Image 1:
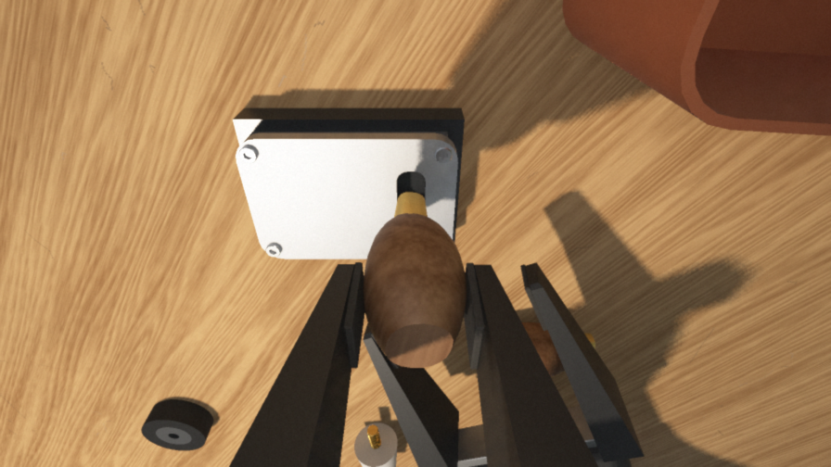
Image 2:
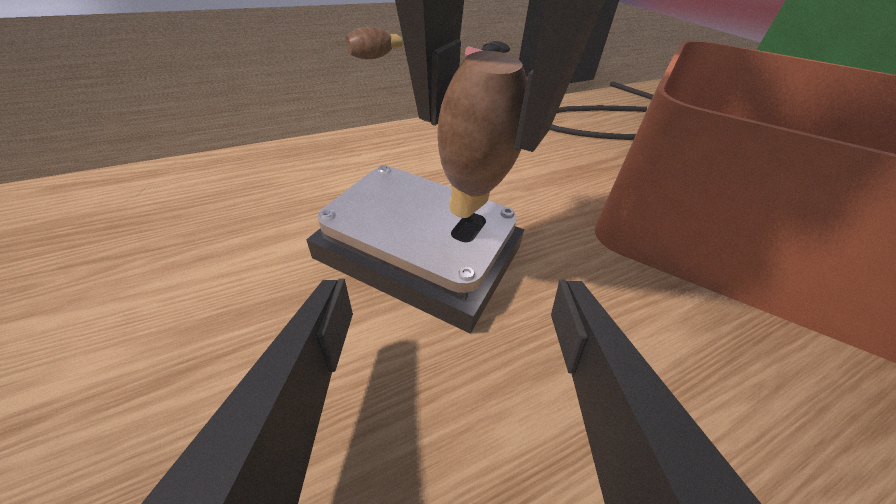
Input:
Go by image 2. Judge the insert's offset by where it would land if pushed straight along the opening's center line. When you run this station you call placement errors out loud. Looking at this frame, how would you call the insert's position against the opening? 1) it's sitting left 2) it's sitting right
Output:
1

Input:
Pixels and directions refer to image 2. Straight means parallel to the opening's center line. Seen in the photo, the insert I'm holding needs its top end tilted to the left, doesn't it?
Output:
Yes

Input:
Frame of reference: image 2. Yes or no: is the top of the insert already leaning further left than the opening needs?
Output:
no

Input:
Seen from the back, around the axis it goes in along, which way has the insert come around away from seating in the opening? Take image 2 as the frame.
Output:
Clockwise

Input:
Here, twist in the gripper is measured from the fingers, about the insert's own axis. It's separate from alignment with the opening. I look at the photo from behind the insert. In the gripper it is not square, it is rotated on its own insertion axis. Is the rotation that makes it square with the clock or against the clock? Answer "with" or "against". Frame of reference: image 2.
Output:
against

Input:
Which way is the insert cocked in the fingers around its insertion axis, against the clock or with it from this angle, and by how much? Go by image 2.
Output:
With the clock, 11°

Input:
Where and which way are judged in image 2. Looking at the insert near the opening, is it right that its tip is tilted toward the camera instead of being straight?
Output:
No
